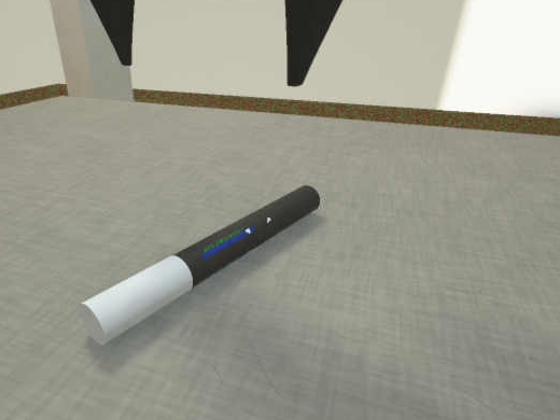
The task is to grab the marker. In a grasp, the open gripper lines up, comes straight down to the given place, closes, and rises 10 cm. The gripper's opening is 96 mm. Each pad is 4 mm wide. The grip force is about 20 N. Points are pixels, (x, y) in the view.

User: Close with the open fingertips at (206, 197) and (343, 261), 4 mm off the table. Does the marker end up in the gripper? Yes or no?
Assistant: Yes
